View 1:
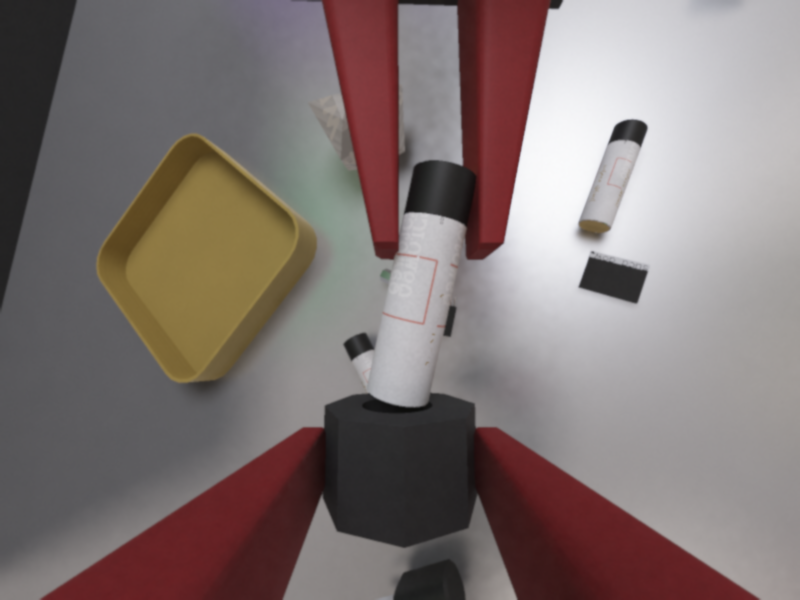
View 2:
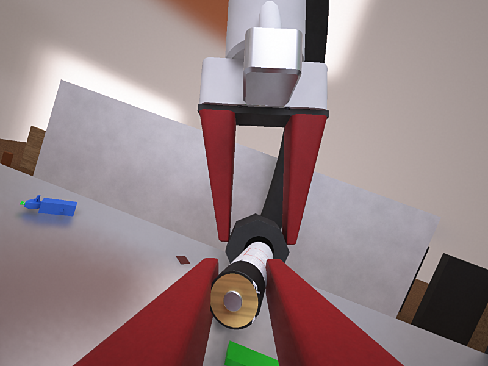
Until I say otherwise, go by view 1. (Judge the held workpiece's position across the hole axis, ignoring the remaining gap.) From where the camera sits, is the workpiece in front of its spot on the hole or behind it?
behind
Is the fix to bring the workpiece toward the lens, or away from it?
Toward the lens, 3 mm.
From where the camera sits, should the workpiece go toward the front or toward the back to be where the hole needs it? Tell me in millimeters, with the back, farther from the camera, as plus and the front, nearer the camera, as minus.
-3 mm
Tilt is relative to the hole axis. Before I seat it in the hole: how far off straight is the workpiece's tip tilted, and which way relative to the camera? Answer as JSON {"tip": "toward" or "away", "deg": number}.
{"tip": "away", "deg": 8.2}
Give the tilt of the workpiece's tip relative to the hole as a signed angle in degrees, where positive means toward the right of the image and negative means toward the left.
-12.2°
